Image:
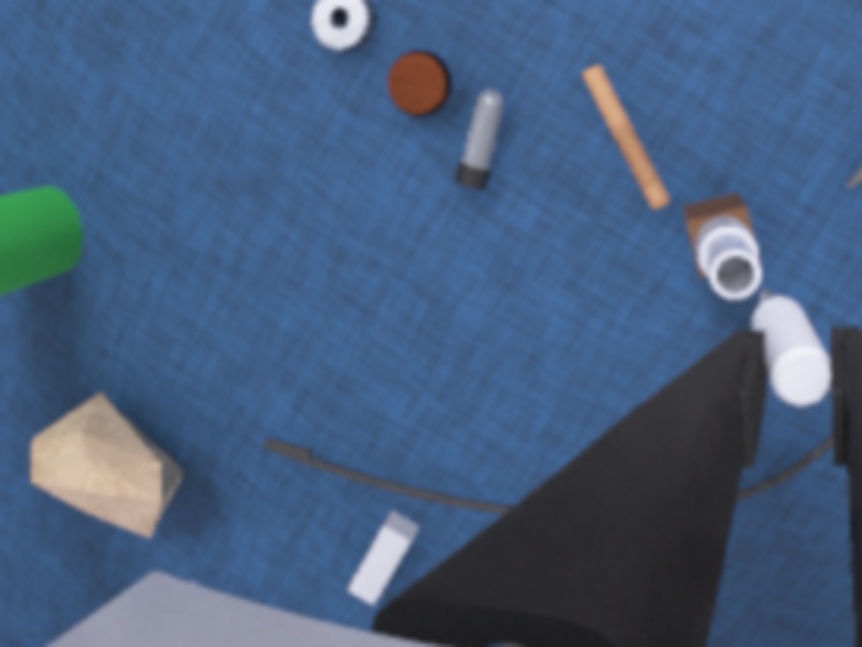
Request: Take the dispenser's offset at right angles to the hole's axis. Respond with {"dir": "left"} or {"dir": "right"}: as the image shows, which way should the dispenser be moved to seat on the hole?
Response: {"dir": "left"}
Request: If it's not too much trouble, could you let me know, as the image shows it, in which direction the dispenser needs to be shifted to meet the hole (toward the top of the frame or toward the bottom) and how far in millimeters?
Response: Toward the bottom of the frame, 3.7 mm
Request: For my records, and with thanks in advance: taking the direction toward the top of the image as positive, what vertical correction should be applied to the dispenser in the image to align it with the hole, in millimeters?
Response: -3.7 mm
